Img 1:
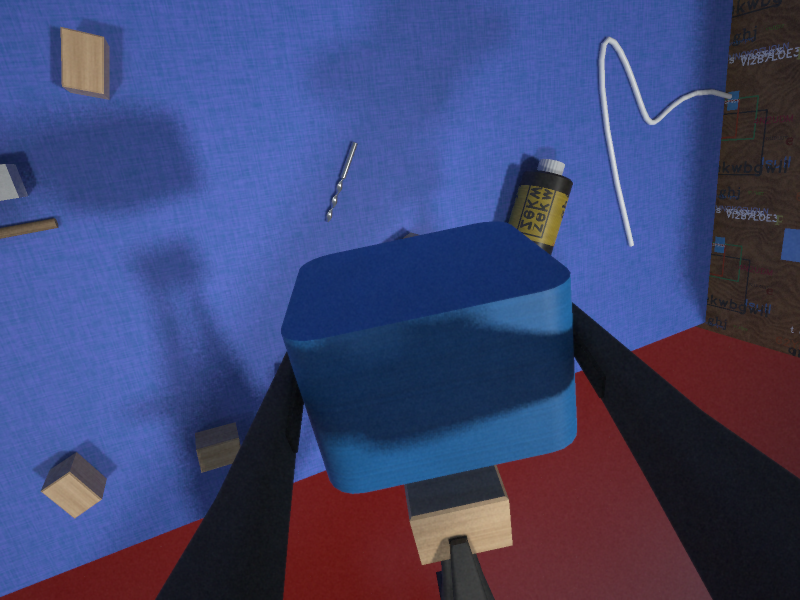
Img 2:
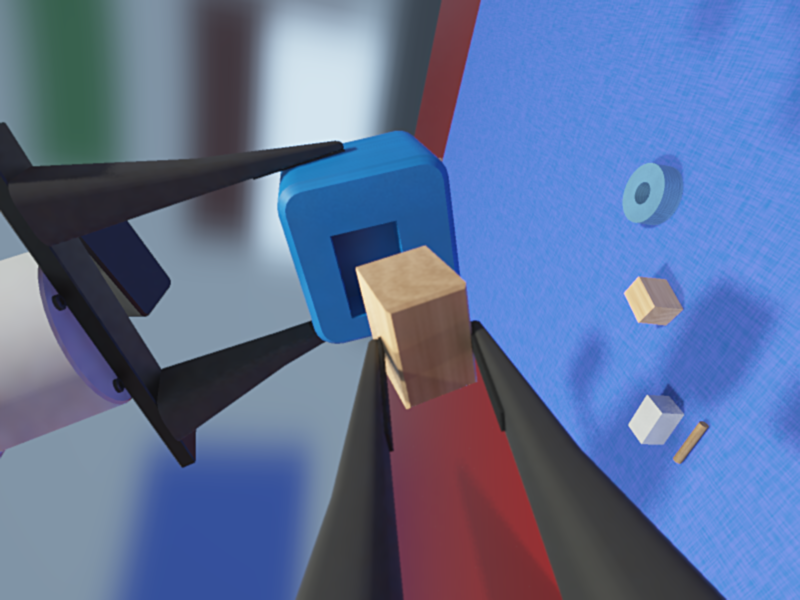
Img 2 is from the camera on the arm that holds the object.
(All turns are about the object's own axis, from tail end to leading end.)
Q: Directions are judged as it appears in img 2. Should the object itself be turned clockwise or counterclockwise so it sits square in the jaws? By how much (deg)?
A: 0 degrees
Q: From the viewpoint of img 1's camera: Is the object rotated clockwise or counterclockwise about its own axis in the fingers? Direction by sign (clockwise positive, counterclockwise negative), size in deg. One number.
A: 0
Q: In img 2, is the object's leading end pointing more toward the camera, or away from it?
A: Away
